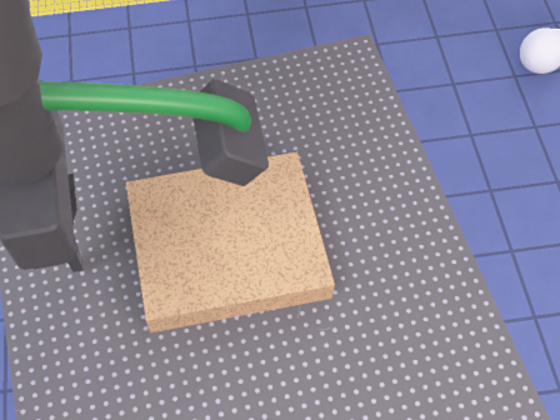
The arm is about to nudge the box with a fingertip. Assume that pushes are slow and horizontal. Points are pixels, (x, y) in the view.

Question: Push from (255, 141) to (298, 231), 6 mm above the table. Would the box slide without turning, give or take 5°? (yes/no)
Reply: no
